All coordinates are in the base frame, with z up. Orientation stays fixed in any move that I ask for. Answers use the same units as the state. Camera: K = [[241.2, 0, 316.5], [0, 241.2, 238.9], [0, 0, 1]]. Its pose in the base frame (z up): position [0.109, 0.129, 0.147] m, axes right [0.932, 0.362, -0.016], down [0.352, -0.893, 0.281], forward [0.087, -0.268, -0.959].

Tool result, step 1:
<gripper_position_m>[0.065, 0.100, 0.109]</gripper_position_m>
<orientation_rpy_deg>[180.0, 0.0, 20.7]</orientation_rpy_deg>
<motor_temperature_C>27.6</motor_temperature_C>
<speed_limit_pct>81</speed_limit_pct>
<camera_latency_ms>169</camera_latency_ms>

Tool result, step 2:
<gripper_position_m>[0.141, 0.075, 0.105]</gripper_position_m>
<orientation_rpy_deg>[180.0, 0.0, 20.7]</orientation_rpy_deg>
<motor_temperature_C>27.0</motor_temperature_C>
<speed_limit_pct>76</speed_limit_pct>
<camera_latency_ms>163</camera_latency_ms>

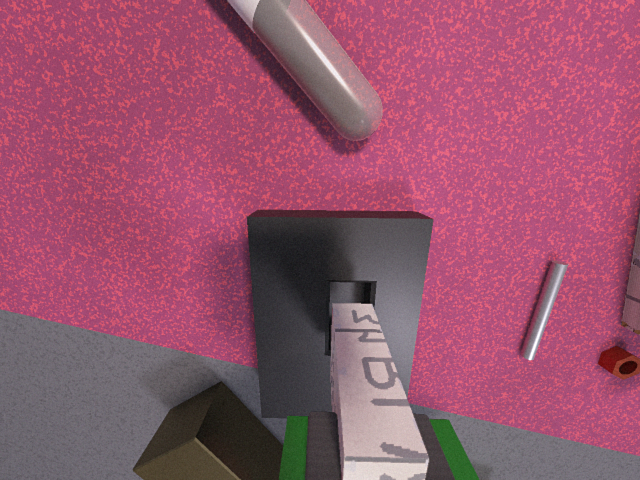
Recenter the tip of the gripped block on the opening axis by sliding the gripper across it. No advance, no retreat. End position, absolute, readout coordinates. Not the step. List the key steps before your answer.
Now at [0.141, 0.075, 0.105]
Move by [0.001, 0.000, 0.000]
x: 0.141 + 0.001 = 0.142
y: 0.075 + 0.000 = 0.075
z: 0.105 + 0.000 = 0.105
So: [0.142, 0.075, 0.105]

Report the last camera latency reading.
163 ms

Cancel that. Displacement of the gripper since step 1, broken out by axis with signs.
[0.076, -0.025, -0.004]

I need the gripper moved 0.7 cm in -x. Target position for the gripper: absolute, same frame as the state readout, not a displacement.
[0.134, 0.075, 0.105]
